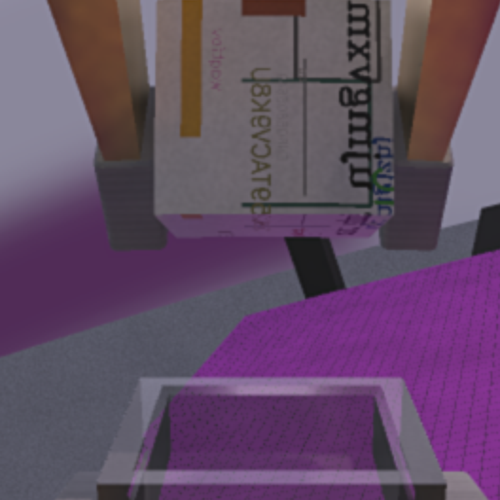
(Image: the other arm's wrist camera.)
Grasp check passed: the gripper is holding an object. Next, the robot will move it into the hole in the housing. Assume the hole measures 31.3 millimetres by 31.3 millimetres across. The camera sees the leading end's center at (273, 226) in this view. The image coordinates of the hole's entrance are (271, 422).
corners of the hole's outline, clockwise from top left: (168, 387), (374, 387), (399, 467), (143, 467)
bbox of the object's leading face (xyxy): [154, 214, 393, 237]
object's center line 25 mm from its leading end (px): (273, 53)
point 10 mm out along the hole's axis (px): (271, 352)
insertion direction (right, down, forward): [0.00, 0.92, 0.40]
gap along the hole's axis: 25.6 mm
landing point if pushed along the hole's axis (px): (273, 401)
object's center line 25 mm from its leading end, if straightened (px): (273, 45)
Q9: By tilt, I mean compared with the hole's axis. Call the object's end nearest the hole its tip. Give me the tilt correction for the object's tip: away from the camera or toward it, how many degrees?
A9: Away from the camera, 15°
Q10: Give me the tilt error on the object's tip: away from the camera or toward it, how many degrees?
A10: Toward the camera, 15°
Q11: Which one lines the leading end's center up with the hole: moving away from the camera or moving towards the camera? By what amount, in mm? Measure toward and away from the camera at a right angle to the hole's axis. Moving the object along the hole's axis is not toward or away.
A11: towards, 9.0 mm
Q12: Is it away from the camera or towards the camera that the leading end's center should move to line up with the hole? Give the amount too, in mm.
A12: towards, 9.0 mm
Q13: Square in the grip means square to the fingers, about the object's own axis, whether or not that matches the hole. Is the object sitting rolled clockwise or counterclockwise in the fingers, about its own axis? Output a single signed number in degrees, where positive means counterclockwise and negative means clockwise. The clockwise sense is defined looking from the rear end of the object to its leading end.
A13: 0
